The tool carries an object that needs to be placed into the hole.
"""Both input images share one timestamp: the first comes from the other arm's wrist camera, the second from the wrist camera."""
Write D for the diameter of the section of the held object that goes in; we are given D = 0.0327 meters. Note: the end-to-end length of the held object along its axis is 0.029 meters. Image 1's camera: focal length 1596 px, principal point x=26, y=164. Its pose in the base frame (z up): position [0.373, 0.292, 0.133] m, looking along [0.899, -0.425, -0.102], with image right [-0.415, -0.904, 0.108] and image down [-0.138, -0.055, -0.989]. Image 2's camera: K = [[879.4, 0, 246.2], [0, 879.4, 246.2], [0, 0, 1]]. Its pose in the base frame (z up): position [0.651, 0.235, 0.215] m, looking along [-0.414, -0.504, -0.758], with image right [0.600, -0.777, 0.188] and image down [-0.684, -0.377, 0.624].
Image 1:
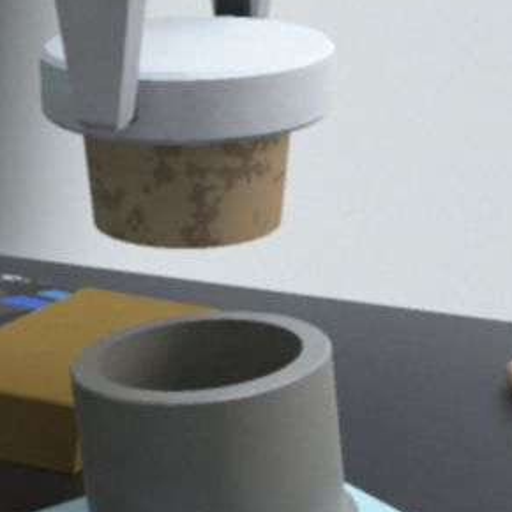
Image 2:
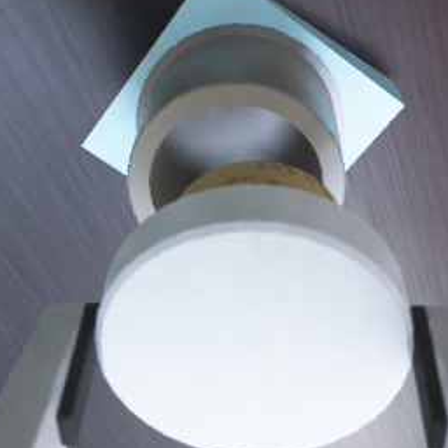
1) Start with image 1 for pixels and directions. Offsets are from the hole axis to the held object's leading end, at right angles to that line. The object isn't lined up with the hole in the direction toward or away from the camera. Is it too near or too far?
Too far
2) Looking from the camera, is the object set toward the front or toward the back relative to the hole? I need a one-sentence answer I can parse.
It is set toward the back.
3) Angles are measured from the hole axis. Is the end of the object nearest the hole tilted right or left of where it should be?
left
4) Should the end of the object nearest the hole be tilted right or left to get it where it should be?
right
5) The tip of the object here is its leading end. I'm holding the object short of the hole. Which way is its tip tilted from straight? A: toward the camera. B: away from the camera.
B
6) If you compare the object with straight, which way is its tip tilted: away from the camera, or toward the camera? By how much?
Away from the camera, 3 degrees
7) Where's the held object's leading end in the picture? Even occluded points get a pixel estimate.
x=187, y=219
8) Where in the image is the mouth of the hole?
x=198, y=353
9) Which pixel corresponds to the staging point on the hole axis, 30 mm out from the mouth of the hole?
x=177, y=172
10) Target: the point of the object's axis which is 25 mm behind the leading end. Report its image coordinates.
x=185, y=67
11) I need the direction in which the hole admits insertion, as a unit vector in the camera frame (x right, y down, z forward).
[0.13, 0.97, 0.21]
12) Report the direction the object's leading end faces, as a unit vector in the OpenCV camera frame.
[0.04, 0.96, 0.27]
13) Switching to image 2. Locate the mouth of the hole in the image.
x=236, y=187
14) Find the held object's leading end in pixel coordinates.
x=257, y=236
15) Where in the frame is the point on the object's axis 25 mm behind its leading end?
x=254, y=336
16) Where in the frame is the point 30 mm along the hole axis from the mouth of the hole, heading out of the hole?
x=230, y=270
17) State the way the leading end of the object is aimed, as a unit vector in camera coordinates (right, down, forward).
[0.03, -0.60, 0.80]
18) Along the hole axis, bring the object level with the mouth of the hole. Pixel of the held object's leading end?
x=258, y=181
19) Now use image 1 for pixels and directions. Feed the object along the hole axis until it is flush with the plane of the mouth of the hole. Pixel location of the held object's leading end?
x=201, y=343
